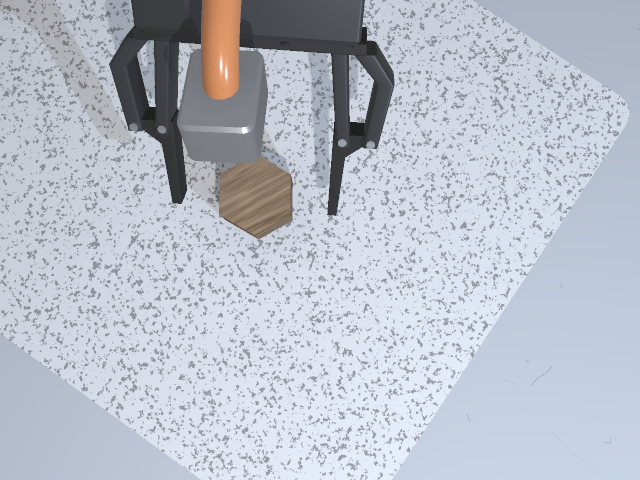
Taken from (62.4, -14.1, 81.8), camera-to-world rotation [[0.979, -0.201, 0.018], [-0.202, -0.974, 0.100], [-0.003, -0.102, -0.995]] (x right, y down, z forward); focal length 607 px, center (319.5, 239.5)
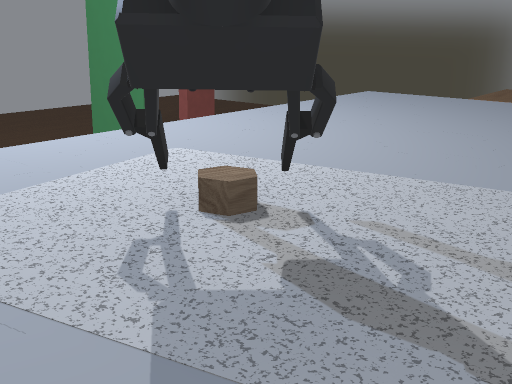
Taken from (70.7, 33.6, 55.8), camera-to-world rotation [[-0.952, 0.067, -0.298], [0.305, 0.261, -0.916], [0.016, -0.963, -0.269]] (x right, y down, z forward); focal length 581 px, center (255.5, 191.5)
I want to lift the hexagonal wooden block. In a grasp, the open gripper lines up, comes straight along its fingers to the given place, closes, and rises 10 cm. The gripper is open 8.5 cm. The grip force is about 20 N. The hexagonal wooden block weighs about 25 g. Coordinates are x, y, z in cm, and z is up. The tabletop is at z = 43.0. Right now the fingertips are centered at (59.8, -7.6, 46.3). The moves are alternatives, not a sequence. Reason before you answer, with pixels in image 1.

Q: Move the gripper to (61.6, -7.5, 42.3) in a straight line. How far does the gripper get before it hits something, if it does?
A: Path of the gripper's tip: (256, 202) to (288, 205)
Height above the table: 3.3 cm to -0.7 cm
After 3.1 cm, a finger hits the table at (214, 192).
Answer: About 3.1 cm

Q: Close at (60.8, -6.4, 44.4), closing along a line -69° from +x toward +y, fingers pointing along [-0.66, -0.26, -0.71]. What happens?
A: Open fingertips: (235, 129) and (308, 241)
Their height above the table: 1.4 cm
Way in: clear.
The fingers overlap it by 1.7 cm from their tips.
Width at the pads: 4.2 cm
Once gripped, the pads press on it head-on.
Weight: about 25 g
Center of mass: (257, 197)
The pads can hold that.
Answer: It's held firmly, and lifts cleanly.

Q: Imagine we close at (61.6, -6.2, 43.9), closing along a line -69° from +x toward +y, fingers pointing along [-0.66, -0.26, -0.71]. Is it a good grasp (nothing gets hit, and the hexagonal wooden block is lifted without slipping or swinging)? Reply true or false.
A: Open fingertips: (247, 126) and (319, 237)
Their height above the table: 0.9 cm
Way in: clear.
The fingers overlap it by 1.4 cm from their tips.
They meet a corner or a slope.
That's too steep for friction to hold.
Answer: false

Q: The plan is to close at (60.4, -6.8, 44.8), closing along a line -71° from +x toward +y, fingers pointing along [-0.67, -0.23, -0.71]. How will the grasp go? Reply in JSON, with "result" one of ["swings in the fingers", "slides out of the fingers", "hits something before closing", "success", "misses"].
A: Open fingertips: (230, 134) and (299, 250)
Their height above the table: 1.8 cm
Way in: clear.
The fingers overlap it by 1.8 cm from their tips.
Width at the pads: 4.2 cm
Once gripped, the pads press on it head-on.
Weight: about 25 g
Center of mass: (257, 197)
The pads can hold that.
Answer: {"result": "success"}

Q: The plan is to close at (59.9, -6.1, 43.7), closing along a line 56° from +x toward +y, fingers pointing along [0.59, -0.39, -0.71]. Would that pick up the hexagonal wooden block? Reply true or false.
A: Open fingertips: (231, 247) and (283, 125)
Their height above the table: 0.7 cm
Way in: clear.
The fingers overlap it by 2.8 cm from their tips.
Width at the pads: 4.4 cm
Once gripped, the pads press on it head-on.
Weight: about 25 g
Center of mass: (257, 197)
The pads can hold that.
Answer: true

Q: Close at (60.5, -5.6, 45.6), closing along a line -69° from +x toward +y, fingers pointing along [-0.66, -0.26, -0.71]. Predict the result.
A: Open fingertips: (223, 111) and (299, 227)
Their height above the table: 2.6 cm
Way in: clear.
The fingers overlap it by 0.6 cm from their tips.
They meet a corner or a slope.
That's too steep for friction to hold.
Answer: It slips out as the fingers close.

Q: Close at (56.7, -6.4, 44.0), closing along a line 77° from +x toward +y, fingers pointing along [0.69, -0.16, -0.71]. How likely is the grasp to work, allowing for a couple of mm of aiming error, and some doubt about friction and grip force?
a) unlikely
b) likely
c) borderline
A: Open fingertips: (204, 266) and (211, 133)
Their height above the table: 1.0 cm
Way in: clear.
Between the pads: nothing. They close 0.6 cm to the side of it.
Answer: a

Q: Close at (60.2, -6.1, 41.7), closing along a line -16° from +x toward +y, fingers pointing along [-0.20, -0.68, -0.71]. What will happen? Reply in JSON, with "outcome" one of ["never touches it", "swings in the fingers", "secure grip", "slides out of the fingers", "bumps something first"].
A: Open fingertips: (201, 185) and (327, 195)
Their height above the table: -1.3 cm
Way in: a finger hits the table at (200, 146).
Answer: {"outcome": "bumps something first"}
